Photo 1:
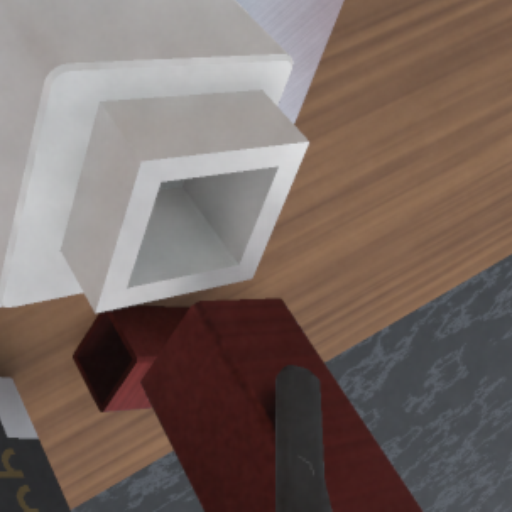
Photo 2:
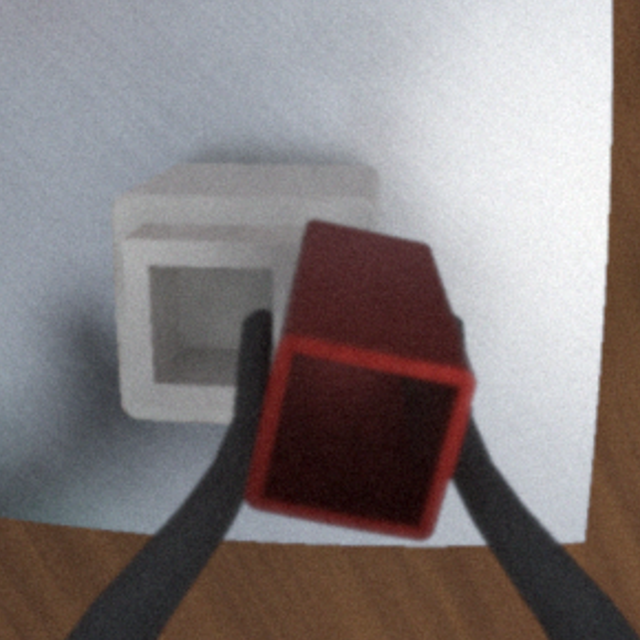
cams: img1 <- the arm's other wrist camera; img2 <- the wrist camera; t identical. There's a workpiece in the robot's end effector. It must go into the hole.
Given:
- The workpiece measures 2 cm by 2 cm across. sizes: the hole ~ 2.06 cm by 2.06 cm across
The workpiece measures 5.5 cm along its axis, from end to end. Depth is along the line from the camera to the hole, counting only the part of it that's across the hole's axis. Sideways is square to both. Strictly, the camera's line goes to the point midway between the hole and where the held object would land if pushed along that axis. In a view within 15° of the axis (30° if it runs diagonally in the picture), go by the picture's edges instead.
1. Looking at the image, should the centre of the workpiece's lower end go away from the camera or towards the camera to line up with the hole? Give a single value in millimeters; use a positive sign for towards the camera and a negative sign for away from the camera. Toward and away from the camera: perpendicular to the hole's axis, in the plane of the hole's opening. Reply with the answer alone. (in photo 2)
-16

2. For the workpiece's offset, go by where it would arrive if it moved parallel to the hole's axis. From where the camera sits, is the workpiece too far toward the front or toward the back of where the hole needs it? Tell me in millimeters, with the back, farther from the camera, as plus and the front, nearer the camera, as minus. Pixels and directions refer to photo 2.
-16 mm

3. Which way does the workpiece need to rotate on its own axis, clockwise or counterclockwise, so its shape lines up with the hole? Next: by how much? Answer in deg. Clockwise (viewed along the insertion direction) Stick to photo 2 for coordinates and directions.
Counterclockwise, 13°

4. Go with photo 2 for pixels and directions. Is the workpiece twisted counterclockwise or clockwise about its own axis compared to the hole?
Clockwise

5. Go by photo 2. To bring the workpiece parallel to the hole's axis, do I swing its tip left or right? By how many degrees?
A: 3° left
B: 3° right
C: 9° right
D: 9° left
B

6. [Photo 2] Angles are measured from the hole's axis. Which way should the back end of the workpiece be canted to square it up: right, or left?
It should be canted left.

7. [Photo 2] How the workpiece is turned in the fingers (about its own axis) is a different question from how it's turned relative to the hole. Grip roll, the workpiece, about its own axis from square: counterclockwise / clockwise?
Clockwise
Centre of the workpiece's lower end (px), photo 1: (212, 341)
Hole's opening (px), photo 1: (203, 226)
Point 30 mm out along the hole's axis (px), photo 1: (314, 381)
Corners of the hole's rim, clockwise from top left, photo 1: (160, 182), (279, 166), (239, 265), (126, 288)
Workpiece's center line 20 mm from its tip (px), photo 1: (272, 443)
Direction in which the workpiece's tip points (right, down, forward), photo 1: [-0.47, -0.62, 0.63]
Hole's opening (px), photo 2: (211, 327)
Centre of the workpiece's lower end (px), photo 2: (356, 291)
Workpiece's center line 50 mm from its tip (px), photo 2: (358, 423)
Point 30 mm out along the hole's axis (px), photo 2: (169, 392)
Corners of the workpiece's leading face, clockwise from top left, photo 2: (307, 216), (433, 244), (404, 362), (281, 337)
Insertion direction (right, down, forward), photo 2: [0.05, -0.07, 1.00]
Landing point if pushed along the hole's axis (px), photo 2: (357, 286)
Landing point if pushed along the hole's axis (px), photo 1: (202, 325)

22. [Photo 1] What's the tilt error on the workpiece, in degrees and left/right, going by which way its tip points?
3° right

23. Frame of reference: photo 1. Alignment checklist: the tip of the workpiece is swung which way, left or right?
right
